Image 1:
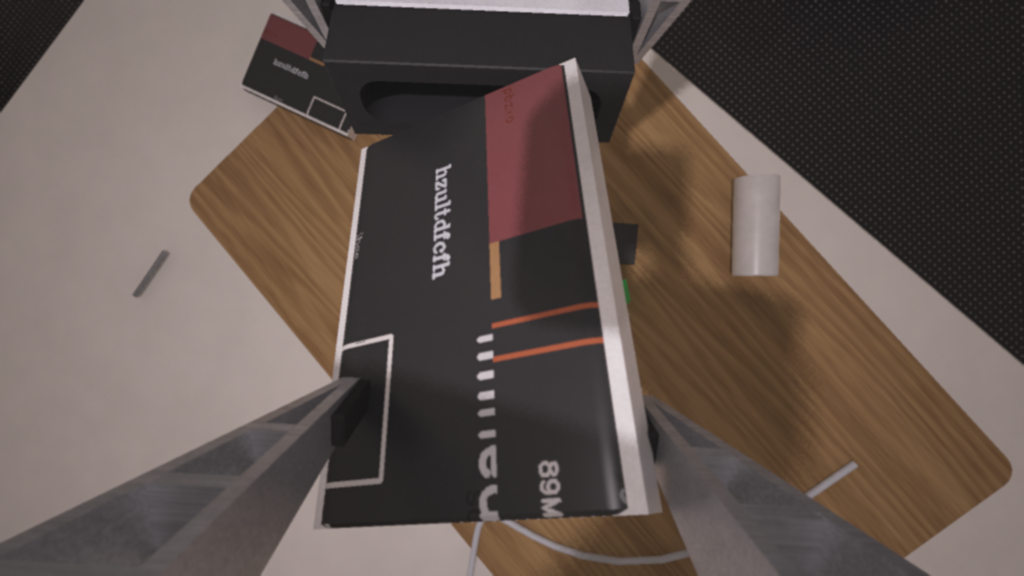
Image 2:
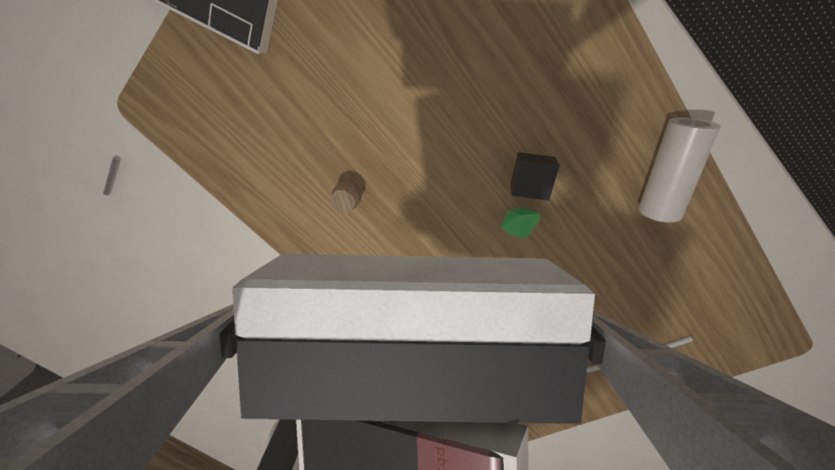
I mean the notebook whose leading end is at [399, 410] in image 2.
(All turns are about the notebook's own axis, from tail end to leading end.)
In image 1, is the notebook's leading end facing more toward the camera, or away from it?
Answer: away
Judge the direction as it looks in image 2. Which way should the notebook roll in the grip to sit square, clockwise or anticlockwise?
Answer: anticlockwise
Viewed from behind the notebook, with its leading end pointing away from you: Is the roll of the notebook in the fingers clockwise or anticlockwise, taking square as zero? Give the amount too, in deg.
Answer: 27.6° anticlockwise
